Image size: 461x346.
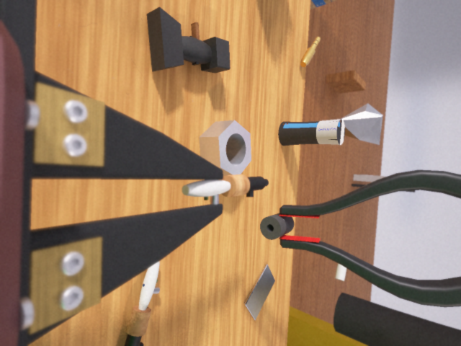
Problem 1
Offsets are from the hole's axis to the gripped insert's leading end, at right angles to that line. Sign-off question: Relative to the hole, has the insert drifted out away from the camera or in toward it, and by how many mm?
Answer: In toward the camera, 11.2 mm
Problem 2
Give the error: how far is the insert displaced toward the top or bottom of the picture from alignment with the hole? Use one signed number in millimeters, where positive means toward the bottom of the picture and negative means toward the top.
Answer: -30.4 mm
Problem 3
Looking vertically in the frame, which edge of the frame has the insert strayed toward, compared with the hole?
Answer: The top edge
